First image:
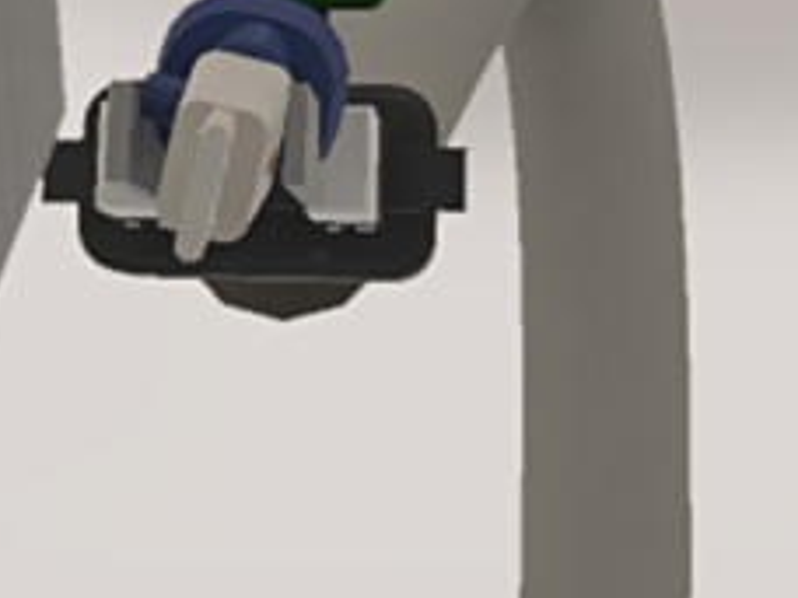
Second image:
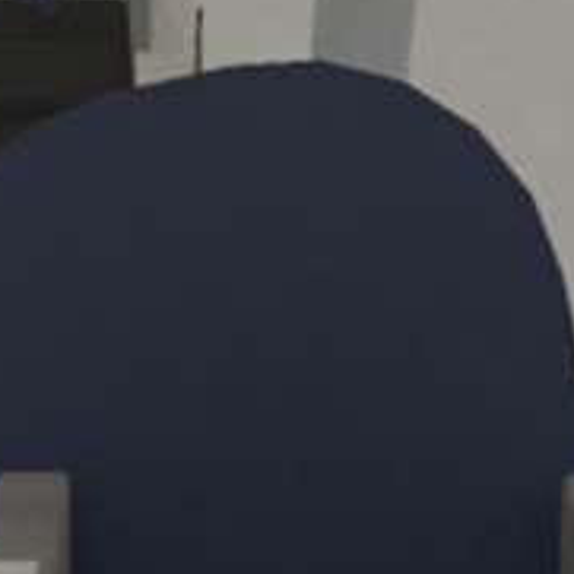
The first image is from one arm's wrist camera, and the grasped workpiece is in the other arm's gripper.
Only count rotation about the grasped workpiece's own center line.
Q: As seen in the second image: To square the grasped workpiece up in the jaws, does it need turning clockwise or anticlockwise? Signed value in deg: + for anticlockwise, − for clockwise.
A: -13
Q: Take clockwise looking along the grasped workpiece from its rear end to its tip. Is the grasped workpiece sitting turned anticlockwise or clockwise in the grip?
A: Anticlockwise
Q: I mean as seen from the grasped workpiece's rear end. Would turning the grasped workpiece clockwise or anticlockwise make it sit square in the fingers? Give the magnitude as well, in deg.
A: Clockwise, 13°
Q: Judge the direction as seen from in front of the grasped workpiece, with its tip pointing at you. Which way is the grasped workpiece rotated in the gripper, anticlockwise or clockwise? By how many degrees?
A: Clockwise, 13°
